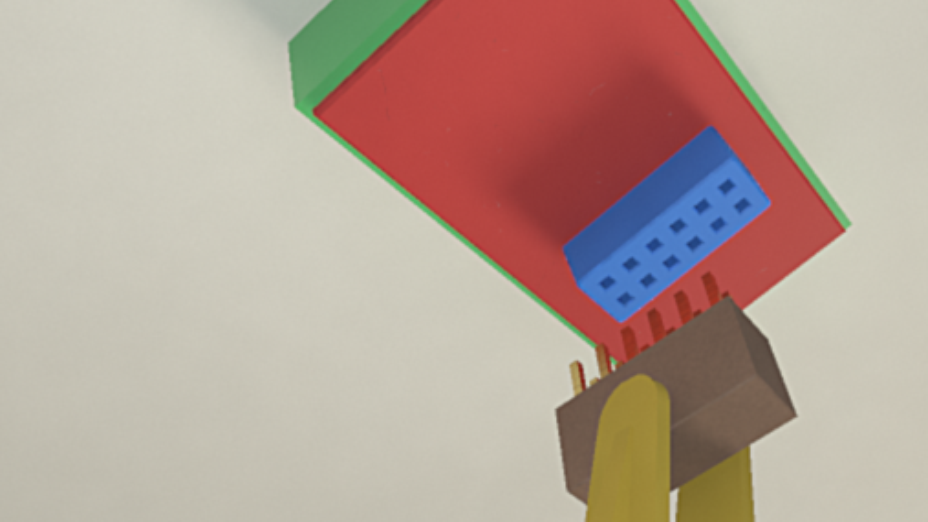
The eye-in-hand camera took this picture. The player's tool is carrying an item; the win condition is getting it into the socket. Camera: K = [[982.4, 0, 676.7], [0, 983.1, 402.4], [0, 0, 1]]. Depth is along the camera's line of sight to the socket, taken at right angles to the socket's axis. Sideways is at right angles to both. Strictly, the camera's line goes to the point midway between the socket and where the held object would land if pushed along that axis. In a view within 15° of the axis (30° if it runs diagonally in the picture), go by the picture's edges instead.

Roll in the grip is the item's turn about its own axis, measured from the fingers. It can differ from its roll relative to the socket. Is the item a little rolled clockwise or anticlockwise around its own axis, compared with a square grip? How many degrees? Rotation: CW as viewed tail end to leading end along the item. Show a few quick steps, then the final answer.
Across its leading end, its midline runs from (582, 375) to (721, 283)
Square in the fingers, that would run from (594, 383) to (709, 273)
So it's rolled about 12° clockwise
So: Clockwise, 12°

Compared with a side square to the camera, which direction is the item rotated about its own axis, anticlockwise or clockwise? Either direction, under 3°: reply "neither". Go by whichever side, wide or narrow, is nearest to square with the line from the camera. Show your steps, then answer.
Across its leading end, its midline runs from (582, 375) to (721, 283)
Square to the camera, that would run from (565, 352) to (733, 309)
So it's rolled about 25° anticlockwise
So: Anticlockwise

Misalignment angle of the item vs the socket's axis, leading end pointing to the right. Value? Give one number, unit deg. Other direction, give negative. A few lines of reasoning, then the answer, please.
Leading end at (649, 330)
20 mm back along its center line: (673, 422)
If it were straight, that would be at (690, 419)
The difference has a component of 17.0 px to the left
At about 7.05 px/mm, that's 17.0 / 7.05 = 2.4 mm
Its tail end leans asin(2.4 / 20) = 7° that way, so its leading end points to the right
So: 7

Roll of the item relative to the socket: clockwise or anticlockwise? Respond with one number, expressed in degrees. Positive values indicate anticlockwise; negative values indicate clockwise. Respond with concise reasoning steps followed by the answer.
Across its leading end, its midline runs from (582, 375) to (721, 283)
Matched to the socket, that would run from (582, 376) to (720, 283)
So it's rolled about 1° clockwise
So: -1

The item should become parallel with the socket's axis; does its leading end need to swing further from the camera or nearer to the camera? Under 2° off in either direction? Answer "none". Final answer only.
Nearer
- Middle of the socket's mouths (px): (674, 245)
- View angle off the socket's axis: 40°
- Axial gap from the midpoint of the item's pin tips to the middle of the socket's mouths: 16.4 mm
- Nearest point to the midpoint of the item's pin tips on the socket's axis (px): (707, 305)
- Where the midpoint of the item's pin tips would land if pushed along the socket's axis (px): (621, 269)
